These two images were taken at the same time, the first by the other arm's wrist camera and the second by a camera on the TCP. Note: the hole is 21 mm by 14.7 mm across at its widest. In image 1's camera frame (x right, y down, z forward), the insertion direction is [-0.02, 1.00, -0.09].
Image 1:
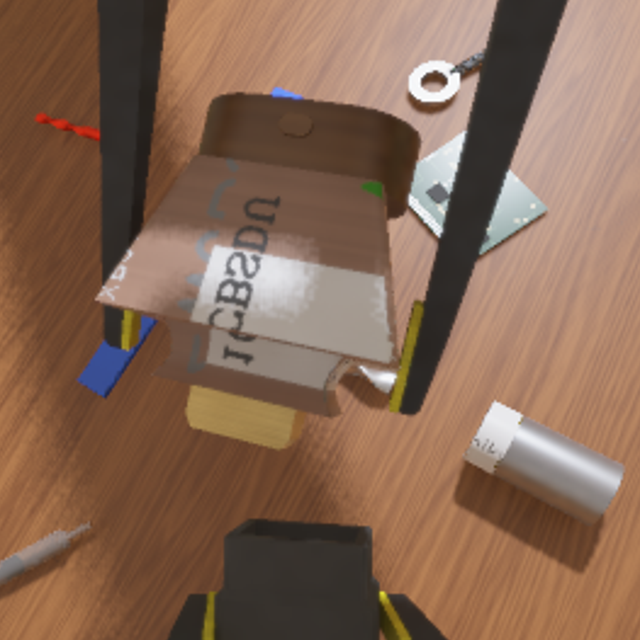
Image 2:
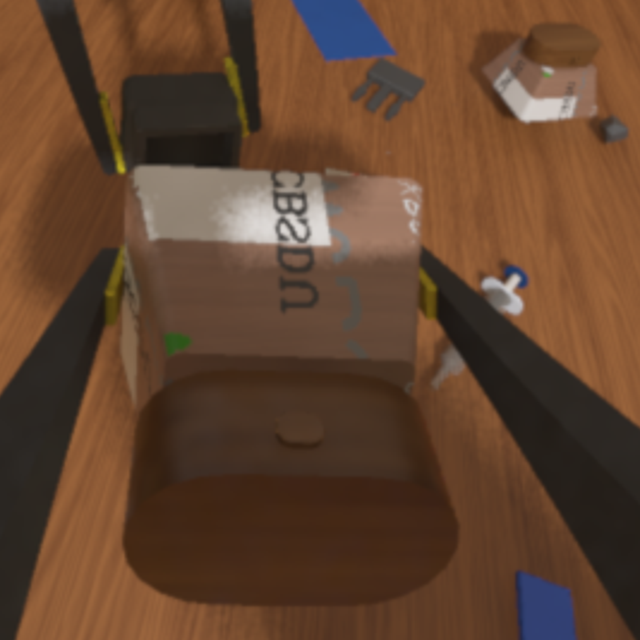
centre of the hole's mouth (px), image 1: (301,530)
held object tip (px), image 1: (242,436)
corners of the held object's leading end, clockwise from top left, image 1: (190,426), (209,424), (291,445), (280,450)
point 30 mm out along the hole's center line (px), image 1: (303,372)
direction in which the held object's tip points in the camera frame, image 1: [-0.22, 0.98, -0.02]
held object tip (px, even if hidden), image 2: (257,209)
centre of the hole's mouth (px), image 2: (189,160)
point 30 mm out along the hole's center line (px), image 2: (216,254)
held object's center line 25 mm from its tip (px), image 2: (267,301)
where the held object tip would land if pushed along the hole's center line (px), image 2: (238,161)
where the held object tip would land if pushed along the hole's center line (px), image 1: (240,524)
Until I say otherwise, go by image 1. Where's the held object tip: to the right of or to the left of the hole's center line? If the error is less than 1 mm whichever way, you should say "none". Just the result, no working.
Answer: left
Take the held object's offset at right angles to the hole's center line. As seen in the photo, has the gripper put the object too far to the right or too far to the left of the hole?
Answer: It has put it too far to the left.
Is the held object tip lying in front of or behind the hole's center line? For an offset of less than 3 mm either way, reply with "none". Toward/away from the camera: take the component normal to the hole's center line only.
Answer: behind
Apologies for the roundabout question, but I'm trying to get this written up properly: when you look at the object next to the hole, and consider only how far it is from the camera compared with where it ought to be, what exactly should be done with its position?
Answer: Move it closer to the camera
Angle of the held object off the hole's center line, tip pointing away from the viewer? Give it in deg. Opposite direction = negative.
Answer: 3
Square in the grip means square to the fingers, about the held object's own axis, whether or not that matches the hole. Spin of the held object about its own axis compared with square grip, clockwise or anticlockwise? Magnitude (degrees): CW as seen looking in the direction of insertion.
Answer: clockwise, 4 deg
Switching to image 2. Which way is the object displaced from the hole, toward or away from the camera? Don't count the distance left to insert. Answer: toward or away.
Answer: away
